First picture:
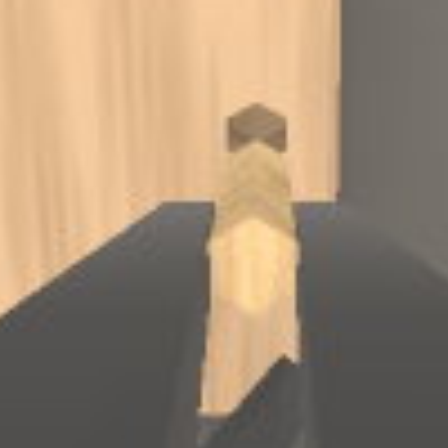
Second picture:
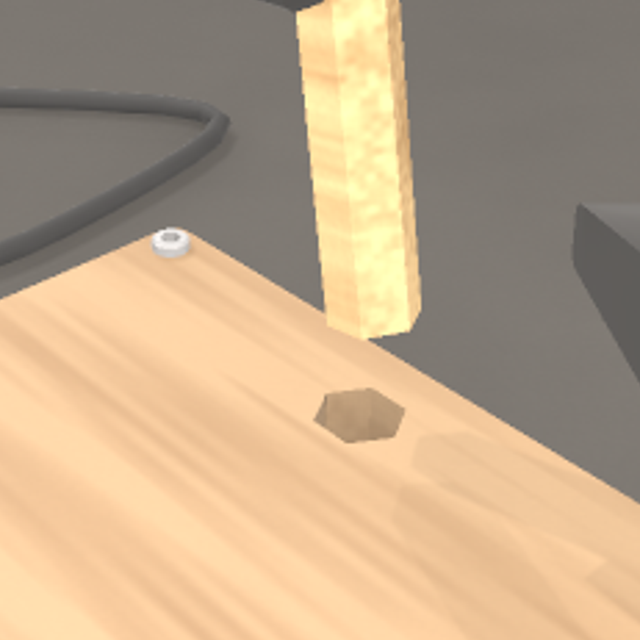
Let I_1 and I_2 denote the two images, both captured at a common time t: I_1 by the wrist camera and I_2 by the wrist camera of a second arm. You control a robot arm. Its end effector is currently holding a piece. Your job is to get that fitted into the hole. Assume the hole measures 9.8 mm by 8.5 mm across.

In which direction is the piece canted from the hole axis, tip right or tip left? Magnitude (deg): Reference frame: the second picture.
7 deg right
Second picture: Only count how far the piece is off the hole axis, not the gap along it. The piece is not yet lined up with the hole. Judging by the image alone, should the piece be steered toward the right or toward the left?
Toward the left
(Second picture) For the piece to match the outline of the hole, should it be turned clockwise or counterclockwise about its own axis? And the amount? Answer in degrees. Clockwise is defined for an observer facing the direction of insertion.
0 deg
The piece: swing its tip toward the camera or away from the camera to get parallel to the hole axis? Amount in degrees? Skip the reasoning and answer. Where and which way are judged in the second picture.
7 deg away
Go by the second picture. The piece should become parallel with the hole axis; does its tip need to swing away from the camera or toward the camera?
away
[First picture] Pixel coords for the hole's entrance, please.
(256, 134)
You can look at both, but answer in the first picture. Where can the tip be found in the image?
(256, 175)
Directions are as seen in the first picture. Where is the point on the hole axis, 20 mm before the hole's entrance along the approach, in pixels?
(255, 184)
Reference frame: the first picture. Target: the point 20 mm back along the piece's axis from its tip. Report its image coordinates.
(255, 207)
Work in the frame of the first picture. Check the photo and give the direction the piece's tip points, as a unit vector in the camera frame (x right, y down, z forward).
[0.00, -0.23, 0.97]
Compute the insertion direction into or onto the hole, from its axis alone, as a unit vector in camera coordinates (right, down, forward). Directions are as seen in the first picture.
[0.00, -0.38, 0.92]
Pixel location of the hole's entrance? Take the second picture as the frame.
(359, 415)
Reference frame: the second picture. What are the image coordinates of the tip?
(374, 316)
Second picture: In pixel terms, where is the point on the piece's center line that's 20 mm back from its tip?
(357, 124)
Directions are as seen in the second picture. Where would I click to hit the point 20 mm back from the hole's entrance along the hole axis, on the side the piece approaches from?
(367, 248)
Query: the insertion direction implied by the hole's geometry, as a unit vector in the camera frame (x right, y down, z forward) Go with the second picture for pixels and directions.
[0.03, 0.86, 0.51]
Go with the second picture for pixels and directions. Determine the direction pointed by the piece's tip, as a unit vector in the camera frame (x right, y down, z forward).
[0.13, 0.91, 0.39]
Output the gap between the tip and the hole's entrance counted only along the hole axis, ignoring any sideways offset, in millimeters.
12.8
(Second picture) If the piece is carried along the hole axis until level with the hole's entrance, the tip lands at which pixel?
(369, 421)
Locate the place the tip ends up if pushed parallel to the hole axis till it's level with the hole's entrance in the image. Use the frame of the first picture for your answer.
(257, 143)
